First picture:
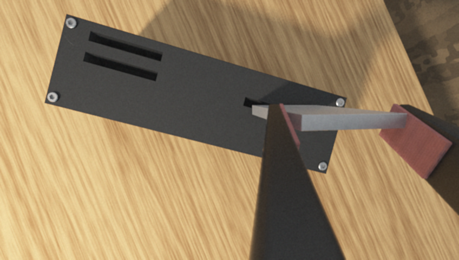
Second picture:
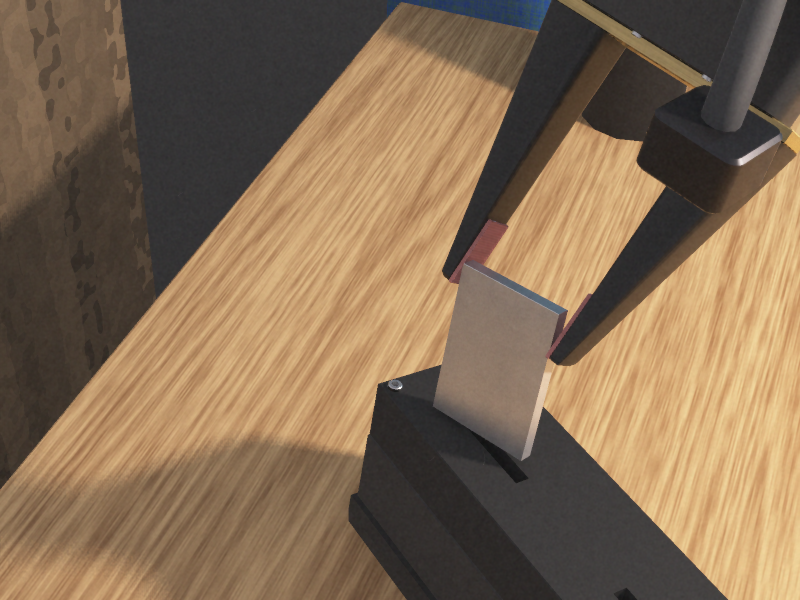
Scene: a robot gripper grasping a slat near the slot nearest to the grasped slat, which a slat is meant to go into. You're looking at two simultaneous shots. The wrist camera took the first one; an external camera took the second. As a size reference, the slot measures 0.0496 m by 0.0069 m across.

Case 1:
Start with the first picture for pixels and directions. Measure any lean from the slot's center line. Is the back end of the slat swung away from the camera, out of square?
Yes
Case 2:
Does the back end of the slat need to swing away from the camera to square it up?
No
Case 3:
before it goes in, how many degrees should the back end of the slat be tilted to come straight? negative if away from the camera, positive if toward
+3°
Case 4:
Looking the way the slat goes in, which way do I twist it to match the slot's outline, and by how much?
Clockwise, 16°
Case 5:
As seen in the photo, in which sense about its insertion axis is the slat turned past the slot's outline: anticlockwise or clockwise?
anticlockwise
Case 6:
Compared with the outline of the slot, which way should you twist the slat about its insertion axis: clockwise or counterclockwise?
Twist it clockwise.
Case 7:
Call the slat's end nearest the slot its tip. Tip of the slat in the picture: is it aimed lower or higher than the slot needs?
higher
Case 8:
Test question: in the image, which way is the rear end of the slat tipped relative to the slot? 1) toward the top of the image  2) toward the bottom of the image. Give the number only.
2
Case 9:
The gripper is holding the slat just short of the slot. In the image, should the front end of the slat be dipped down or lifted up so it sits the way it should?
down
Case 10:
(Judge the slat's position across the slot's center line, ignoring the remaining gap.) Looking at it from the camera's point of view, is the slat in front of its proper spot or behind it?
behind
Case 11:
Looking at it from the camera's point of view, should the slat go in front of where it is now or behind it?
front
